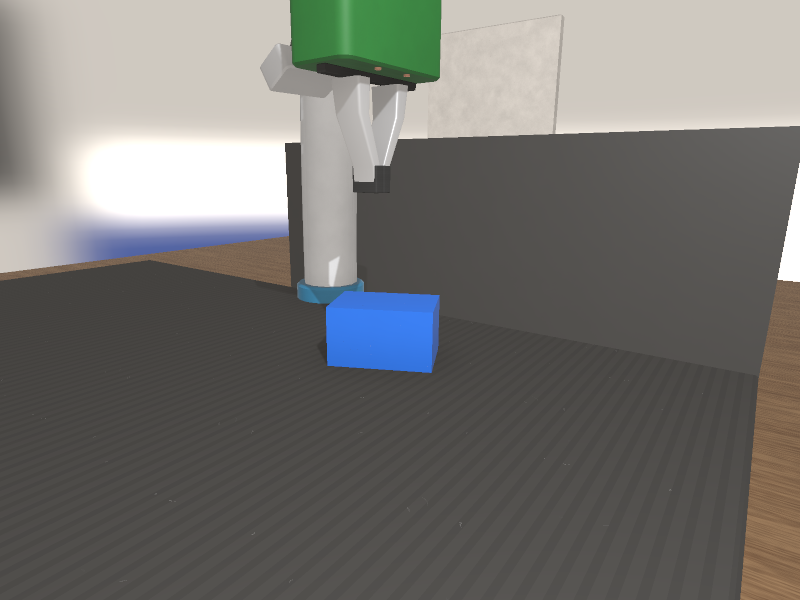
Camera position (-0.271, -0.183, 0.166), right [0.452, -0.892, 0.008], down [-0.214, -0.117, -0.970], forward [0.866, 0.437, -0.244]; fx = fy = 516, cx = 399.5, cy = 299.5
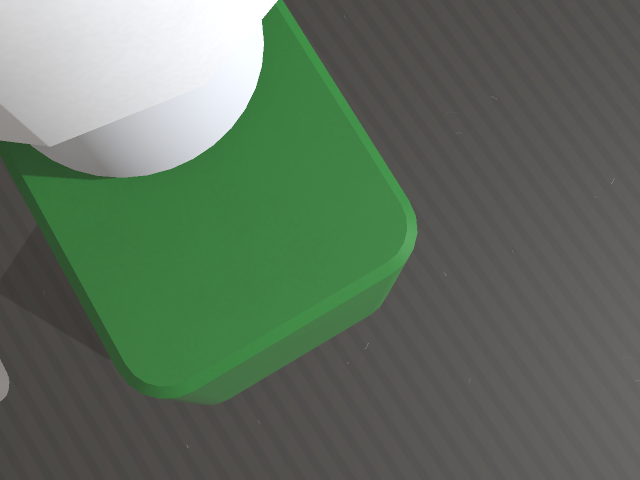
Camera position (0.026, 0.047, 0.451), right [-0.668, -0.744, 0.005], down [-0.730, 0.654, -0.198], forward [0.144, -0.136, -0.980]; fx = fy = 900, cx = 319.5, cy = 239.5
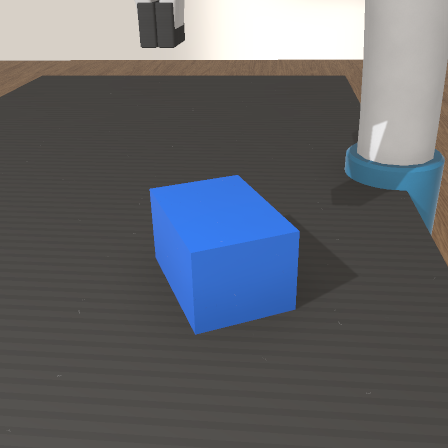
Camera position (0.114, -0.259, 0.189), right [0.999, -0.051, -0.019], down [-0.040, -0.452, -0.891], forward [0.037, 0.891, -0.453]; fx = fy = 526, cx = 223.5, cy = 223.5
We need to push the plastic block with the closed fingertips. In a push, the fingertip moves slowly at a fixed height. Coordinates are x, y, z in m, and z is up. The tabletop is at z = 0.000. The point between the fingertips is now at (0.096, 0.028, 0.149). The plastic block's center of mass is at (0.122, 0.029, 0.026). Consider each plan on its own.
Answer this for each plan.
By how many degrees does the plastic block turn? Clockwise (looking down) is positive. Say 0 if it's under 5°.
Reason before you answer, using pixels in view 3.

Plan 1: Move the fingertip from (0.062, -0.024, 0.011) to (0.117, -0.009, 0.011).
Center of mass: (218, 246)
Path: (114, 322) to (213, 301)
Looking along the push, its line passes 0.035 m right of the center of mass.
Pushing on the right turns it counterclockwise.
Answer: -30

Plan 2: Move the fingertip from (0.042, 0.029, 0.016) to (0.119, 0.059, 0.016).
Center of mass: (218, 246)
Path: (92, 266) to (213, 238)
Looking along the push, its line passes 0.029 m left of the center of mass.
Pushing on the left turns it clockwise.
Answer: 50

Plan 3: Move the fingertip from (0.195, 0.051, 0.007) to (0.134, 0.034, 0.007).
Center of mass: (218, 246)
Path: (323, 251) to (238, 267)
Looking along the push, its line passes 0.001 m right of the center of mass.
That leaves almost no lever to turn it.
Answer: 0
